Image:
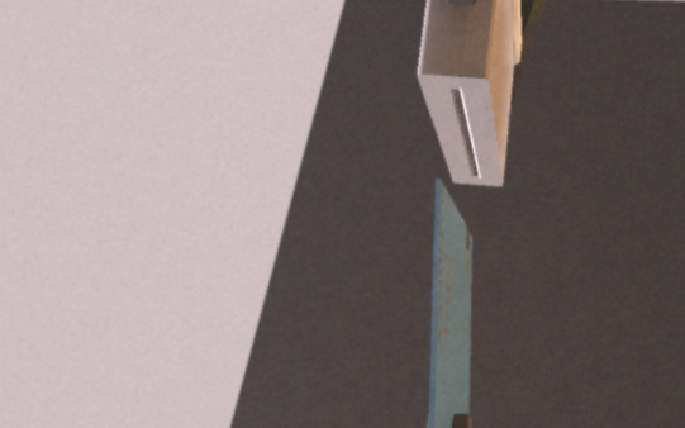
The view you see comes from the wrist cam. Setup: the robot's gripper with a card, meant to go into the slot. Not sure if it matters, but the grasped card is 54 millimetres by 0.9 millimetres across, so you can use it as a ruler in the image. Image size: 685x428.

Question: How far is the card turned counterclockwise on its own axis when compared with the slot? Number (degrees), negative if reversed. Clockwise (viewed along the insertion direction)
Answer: 1
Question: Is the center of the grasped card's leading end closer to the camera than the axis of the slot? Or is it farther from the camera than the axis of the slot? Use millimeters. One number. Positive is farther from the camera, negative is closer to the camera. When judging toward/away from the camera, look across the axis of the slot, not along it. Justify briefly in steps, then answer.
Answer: Tip at [457, 211], slot at [467, 140]
Gap along the axis ≈ 19.8 mm
Pushed straight in, it lands at [466, 120]
Its miss has a component of 19.5 px closer to the camera
Scale that way ≈ 1.64 px/mm
Offset = 19.5 / 1.64 = 11.9 mm
Answer: -11.9
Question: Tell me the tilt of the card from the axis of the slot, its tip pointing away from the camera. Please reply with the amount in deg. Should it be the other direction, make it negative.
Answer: -3
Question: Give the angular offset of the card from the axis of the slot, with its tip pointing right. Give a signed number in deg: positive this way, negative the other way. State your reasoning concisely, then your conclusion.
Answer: Tip at [457, 211]
30 mm back along its center line: [453, 362]
If it were straight, that would be at [440, 361]
The difference has a component of 13.0 px right
At about 5.19 px/mm, that's 13.0 / 5.19 = 2.5 mm
Its tail end leans asin(2.5 / 30) = 5° that way, so its tip points left
Answer: -5
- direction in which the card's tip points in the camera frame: [0.00, -0.98, 0.21]
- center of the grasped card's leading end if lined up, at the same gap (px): [458, 226]
